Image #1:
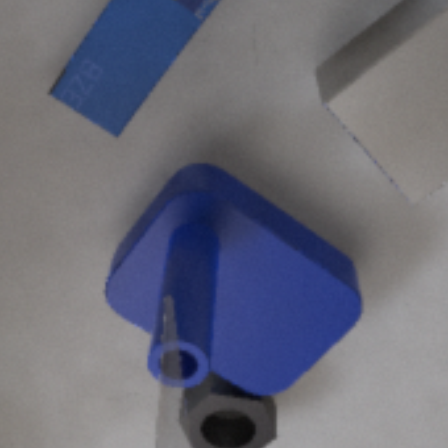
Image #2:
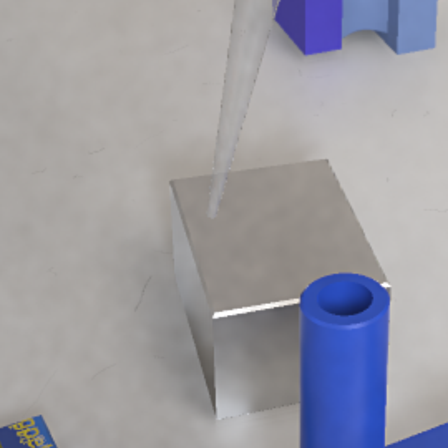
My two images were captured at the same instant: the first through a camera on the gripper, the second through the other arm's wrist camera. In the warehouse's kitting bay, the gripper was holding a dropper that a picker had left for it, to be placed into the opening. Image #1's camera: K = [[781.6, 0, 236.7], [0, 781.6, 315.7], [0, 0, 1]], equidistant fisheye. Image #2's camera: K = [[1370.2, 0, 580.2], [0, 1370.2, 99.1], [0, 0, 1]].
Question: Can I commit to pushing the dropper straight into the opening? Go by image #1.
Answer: No. Swing the dropper's back end 7 deg left and 9 deg towards the camera, pivoting on its tip. Move the dropper 3 mm right and 20 mm away from the camera. Then guide it straight in.
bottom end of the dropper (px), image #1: [169, 298]
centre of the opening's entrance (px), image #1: [178, 364]
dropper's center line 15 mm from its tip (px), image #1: [170, 364]
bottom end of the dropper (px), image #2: [211, 215]
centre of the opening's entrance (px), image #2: [344, 298]
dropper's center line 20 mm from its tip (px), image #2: [237, 92]
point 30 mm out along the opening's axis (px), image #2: [348, 111]
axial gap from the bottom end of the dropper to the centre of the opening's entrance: 8 mm
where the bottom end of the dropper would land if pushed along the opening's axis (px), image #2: [213, 259]
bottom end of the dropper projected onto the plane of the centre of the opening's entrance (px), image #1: [173, 274]
